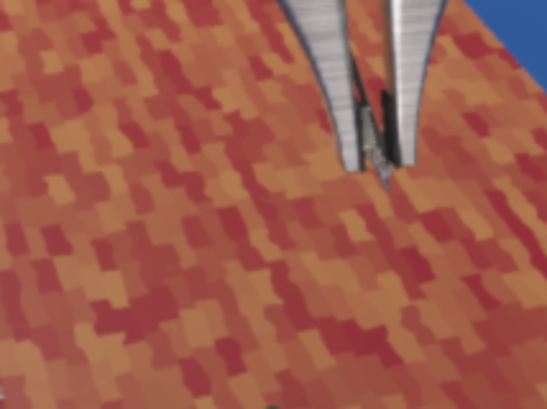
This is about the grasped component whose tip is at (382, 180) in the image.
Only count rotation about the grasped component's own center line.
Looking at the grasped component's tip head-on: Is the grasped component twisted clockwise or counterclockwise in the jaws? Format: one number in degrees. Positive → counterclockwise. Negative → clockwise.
20
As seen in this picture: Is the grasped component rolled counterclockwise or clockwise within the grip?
counterclockwise
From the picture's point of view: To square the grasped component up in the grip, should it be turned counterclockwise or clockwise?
clockwise
